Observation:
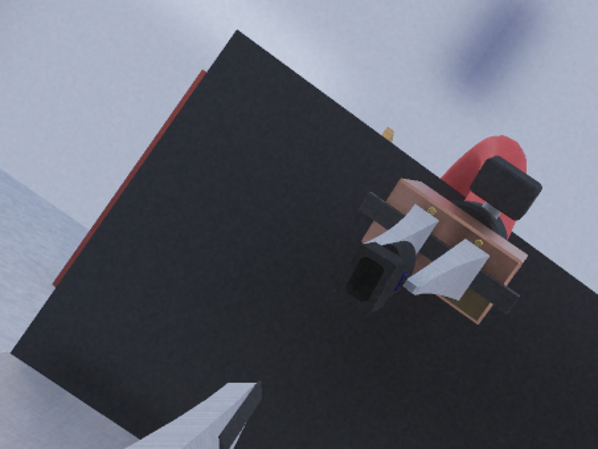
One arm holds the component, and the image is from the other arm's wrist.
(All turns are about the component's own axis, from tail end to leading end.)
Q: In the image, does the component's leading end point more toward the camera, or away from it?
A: toward

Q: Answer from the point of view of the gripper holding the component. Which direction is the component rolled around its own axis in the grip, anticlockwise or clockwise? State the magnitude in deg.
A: 4 degrees clockwise

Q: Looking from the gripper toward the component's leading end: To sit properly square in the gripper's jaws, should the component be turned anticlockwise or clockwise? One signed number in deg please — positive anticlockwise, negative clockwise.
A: 4

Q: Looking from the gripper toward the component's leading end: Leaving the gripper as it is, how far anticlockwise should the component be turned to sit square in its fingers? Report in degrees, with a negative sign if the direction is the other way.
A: 4
